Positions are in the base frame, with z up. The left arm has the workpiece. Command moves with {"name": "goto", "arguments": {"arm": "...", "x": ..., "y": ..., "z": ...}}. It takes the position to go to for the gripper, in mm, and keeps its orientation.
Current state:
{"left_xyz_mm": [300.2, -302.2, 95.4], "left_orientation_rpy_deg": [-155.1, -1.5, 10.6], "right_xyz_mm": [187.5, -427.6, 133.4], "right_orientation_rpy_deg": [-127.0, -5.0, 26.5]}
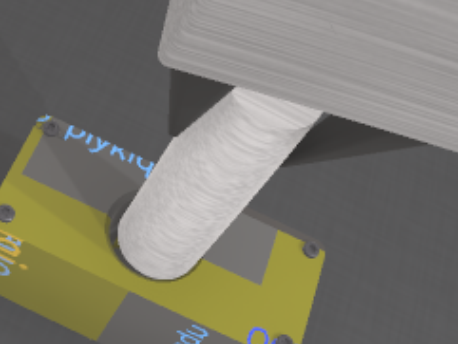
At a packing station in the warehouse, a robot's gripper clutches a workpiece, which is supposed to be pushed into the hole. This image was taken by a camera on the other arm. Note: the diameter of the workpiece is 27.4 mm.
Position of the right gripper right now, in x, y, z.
[187.5, -427.6, 133.4]
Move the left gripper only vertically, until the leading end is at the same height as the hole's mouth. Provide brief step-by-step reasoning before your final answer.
Now at [300.2, -302.2, 95.4]
Move by [0.0, 0.0, -1.8]
x: 300.2 + 0.0 = 300.2
y: -302.2 + 0.0 = -302.2
z: 95.4 - 1.8 = 93.6
=> {"name": "goto", "arguments": {"arm": "left", "x": 300.2, "y": -302.2, "z": 93.6}}
